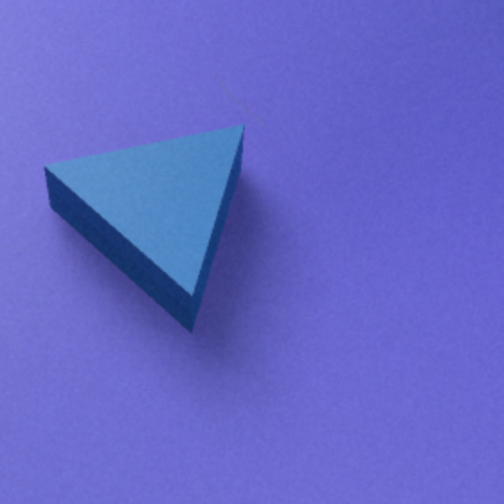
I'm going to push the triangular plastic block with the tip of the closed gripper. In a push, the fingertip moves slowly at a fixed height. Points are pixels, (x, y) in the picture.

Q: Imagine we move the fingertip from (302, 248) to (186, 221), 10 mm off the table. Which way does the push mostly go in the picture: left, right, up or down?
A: left

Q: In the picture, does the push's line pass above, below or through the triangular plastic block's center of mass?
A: Through it

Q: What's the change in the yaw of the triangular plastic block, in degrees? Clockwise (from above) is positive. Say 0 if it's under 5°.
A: 0
